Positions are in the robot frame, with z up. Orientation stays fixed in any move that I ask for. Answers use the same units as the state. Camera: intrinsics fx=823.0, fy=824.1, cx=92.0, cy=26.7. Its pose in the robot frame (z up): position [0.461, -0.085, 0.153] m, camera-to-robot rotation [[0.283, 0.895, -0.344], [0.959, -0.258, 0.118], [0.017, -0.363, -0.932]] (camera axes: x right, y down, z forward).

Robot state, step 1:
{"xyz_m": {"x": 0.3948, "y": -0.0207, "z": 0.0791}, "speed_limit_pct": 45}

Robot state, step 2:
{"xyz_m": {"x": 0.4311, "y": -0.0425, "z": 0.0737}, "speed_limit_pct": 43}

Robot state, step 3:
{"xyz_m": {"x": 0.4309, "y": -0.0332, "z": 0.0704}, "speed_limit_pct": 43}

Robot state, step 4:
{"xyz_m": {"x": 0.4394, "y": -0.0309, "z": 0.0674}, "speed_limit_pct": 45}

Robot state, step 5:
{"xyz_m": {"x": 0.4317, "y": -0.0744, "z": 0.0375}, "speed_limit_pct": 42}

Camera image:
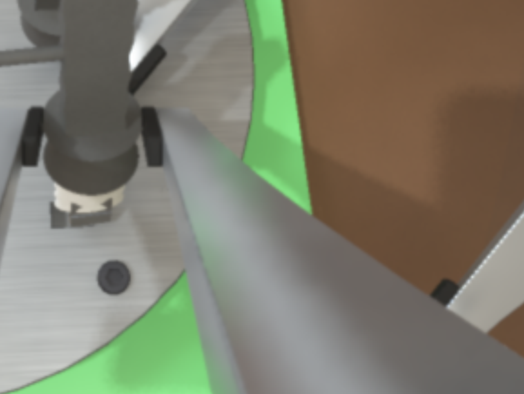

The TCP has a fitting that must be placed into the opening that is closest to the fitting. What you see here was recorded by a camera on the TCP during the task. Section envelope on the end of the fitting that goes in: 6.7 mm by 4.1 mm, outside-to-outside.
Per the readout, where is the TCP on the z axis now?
0.0375
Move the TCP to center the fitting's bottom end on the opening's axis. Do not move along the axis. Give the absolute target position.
{"x": 0.4307, "y": -0.0771, "z": 0.0375}
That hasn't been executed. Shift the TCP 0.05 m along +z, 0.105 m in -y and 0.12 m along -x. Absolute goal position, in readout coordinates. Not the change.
{"x": 0.3117, "y": -0.1794, "z": 0.0875}
